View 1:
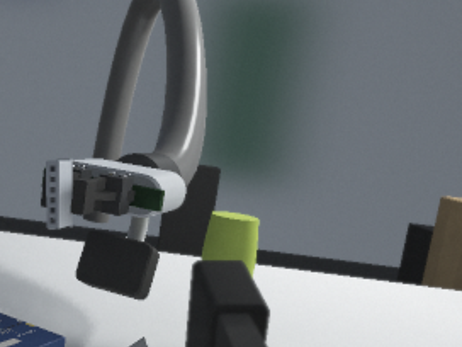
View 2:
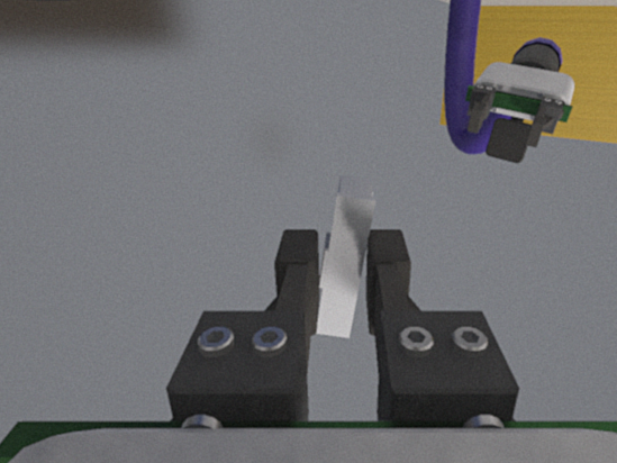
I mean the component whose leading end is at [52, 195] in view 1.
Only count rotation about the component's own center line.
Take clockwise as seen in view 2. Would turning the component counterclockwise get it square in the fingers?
yes
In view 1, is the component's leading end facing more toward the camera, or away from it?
toward
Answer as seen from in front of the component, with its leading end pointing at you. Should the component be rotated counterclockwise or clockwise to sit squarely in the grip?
clockwise
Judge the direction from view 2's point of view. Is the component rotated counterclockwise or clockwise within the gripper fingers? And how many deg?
8 degrees clockwise
